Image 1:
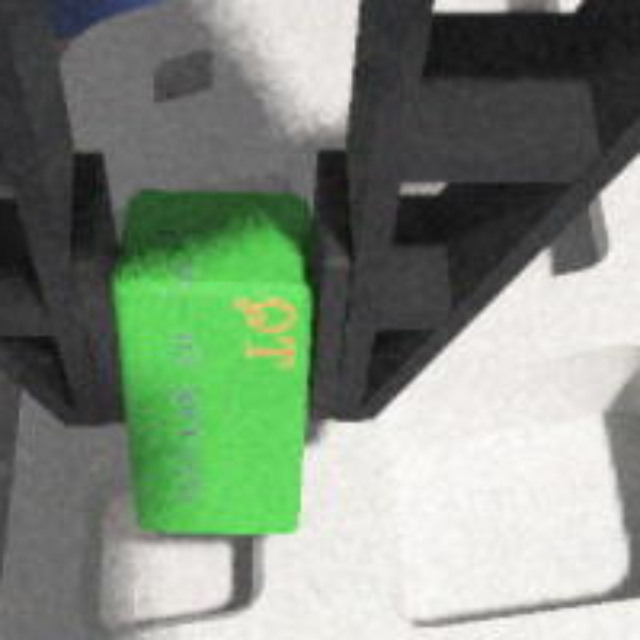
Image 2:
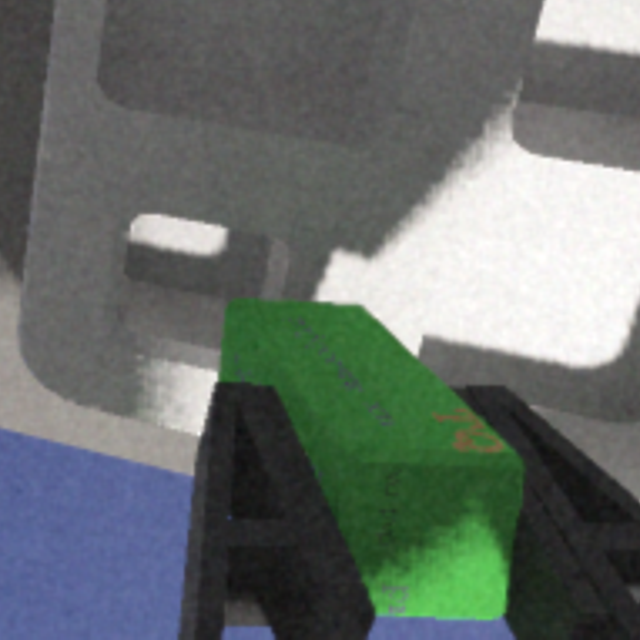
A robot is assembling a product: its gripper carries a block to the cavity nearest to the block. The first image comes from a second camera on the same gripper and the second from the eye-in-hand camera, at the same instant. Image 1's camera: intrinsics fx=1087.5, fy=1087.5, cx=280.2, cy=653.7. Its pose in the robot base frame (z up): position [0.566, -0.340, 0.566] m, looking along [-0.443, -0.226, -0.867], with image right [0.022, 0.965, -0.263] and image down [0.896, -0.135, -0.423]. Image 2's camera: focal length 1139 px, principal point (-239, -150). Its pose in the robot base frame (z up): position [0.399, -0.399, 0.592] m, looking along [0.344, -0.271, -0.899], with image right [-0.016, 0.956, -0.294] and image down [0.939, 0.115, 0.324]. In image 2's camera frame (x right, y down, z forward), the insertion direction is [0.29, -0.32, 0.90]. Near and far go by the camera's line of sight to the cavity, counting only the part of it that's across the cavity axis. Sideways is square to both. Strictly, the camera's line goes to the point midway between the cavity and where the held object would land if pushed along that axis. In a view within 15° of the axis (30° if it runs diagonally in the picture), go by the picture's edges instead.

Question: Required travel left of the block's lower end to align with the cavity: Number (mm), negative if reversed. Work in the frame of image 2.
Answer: +9

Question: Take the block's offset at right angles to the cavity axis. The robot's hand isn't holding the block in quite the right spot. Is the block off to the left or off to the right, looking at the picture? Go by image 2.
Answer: It's off to the right.

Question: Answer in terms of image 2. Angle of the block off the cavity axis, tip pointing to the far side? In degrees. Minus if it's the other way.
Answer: +9.5
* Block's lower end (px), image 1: (220, 484)
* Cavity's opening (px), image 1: (170, 541)
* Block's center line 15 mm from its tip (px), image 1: (218, 364)
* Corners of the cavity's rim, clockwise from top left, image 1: (99, 488), (247, 460), (249, 600), (91, 624)
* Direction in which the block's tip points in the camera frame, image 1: [-0.03, 0.64, 0.77]
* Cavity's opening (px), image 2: (201, 295)
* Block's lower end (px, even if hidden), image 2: (287, 364)
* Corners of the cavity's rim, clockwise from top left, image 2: (133, 218), (295, 250), (269, 371), (114, 337)
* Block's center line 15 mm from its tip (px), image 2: (355, 447)
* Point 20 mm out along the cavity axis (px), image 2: (211, 419)
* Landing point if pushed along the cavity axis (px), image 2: (278, 311)
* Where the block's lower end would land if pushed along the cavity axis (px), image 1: (245, 528)

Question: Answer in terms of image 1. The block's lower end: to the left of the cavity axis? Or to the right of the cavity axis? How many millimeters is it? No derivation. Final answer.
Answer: 8 mm right

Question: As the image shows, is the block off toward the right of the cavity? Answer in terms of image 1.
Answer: Yes
